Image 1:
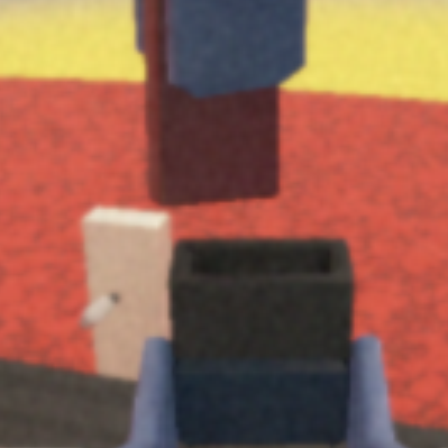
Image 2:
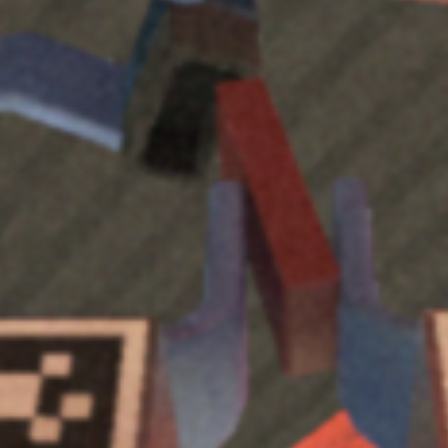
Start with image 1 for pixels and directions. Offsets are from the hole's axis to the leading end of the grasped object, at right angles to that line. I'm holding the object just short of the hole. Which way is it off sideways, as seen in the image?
Left.
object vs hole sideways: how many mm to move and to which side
5.3 mm, right
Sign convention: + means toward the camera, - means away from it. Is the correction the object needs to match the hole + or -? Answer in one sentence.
The correction is +.
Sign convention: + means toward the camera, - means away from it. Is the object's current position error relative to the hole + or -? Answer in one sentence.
The error is -.
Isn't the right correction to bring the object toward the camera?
Yes
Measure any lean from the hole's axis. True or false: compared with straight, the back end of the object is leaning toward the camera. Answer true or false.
false
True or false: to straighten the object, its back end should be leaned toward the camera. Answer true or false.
true
